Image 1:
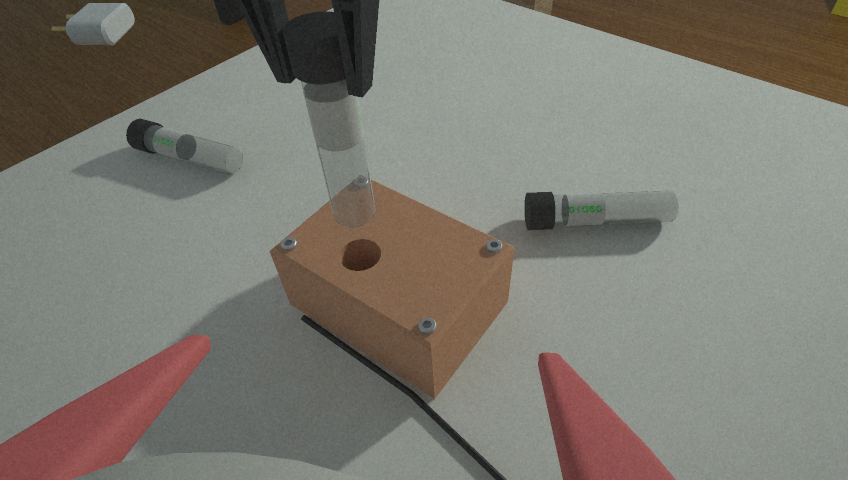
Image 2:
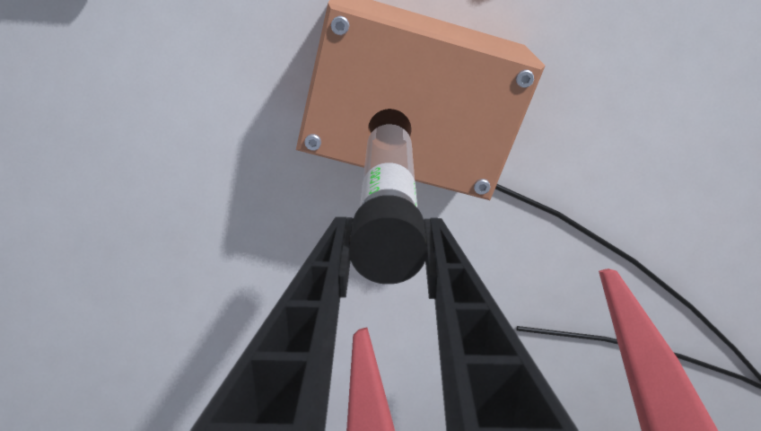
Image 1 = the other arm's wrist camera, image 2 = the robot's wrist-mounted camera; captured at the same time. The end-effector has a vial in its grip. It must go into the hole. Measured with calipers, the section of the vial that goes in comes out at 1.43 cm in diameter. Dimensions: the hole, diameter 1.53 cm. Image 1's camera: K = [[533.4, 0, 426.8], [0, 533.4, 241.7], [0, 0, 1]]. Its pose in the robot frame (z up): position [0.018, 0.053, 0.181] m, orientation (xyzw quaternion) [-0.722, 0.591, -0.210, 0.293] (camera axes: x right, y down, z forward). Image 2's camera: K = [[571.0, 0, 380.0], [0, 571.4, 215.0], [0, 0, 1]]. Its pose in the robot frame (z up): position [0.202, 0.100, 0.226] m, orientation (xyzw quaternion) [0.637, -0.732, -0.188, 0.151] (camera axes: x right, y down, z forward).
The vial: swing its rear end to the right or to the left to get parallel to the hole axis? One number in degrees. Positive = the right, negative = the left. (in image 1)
0.0
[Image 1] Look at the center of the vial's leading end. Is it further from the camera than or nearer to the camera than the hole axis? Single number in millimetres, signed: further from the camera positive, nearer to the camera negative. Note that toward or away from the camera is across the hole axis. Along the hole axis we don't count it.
1.5
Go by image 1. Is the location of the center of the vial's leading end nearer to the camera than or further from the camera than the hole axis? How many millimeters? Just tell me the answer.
1.5 mm further
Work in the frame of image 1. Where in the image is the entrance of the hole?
[360, 254]
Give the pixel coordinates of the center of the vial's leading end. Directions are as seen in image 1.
[354, 213]
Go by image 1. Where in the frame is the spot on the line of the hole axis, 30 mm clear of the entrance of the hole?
[347, 193]
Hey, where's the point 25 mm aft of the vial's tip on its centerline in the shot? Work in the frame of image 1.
[343, 155]
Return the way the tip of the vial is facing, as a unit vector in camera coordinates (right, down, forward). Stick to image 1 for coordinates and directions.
[0.04, 0.67, 0.74]
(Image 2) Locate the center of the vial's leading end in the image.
[389, 144]
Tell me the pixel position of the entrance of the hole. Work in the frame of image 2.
[389, 129]
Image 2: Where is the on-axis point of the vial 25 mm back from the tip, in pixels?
[388, 176]
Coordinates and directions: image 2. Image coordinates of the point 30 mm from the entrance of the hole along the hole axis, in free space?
[389, 163]
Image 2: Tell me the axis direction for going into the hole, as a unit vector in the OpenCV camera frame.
[0.02, -0.47, 0.88]
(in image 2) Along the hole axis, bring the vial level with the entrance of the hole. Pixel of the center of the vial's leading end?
[389, 124]
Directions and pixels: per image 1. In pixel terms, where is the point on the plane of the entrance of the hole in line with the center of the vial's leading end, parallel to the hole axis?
[362, 251]
